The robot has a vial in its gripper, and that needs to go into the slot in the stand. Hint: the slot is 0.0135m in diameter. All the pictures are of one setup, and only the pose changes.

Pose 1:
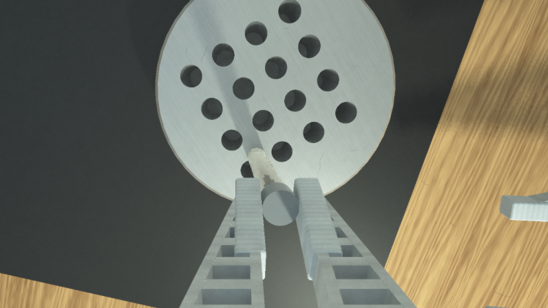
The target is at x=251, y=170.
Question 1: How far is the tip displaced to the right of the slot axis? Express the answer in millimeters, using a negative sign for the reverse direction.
+3.3
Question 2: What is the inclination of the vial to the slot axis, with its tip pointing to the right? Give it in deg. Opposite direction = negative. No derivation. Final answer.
-2
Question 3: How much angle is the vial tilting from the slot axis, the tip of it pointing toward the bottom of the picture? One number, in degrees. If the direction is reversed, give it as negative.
0
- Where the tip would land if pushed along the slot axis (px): x=256, y=156
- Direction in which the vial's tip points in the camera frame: [-0.04, -0.23, 0.97]

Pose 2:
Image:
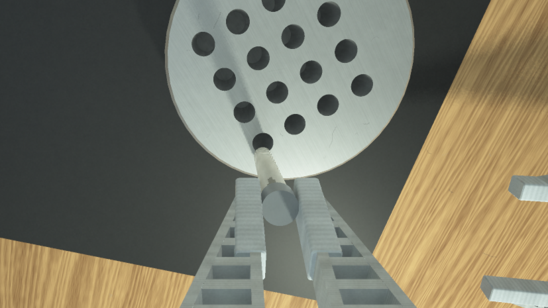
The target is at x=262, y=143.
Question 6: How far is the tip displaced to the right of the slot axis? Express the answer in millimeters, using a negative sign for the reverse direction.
-2.7
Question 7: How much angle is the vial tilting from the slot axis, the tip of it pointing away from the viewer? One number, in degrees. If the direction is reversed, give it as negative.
+9
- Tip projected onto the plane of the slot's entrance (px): x=262, y=154
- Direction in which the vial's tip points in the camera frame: [0.00, -0.23, 0.97]

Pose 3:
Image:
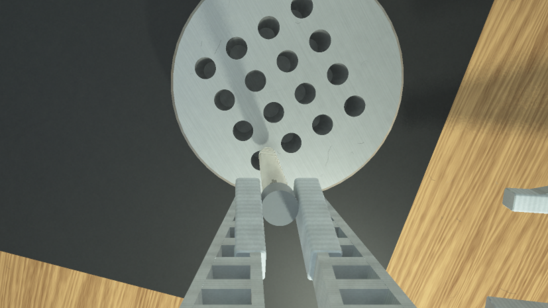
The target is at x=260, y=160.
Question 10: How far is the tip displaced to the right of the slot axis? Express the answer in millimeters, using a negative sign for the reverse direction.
+3.9
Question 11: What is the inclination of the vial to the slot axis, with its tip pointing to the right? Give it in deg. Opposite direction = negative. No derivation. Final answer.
0
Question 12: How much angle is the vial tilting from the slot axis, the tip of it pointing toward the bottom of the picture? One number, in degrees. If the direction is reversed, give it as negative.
0
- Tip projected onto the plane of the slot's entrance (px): x=266, y=152
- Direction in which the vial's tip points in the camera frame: [0.03, -0.23, 0.97]

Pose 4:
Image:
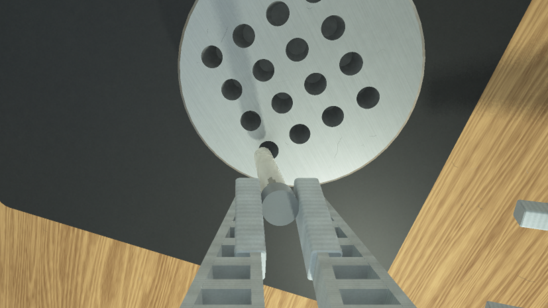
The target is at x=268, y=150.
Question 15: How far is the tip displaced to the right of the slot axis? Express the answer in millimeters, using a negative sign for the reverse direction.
-3.0
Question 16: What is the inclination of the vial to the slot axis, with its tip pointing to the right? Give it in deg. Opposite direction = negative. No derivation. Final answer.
-6
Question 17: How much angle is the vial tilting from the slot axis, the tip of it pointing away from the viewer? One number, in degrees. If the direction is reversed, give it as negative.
+11
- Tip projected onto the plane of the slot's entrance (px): x=263, y=150
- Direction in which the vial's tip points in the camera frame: [0.00, -0.23, 0.97]

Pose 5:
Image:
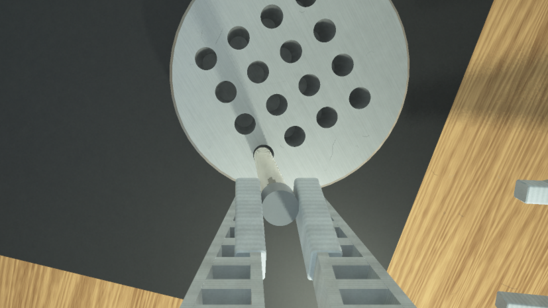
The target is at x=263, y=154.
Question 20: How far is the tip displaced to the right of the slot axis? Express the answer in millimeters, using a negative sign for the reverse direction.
-0.7
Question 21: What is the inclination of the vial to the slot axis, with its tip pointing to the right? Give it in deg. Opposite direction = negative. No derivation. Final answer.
0
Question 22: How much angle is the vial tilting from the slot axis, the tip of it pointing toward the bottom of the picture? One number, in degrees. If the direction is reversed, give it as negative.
0
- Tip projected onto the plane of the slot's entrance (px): x=262, y=155
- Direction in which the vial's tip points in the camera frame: [0.00, -0.23, 0.97]
